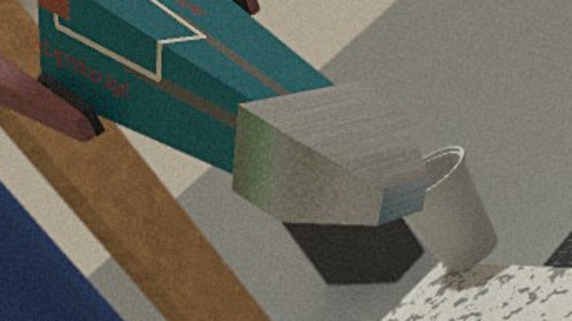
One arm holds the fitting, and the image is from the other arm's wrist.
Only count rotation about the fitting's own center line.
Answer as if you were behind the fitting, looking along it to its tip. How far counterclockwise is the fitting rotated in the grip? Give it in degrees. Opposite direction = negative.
29
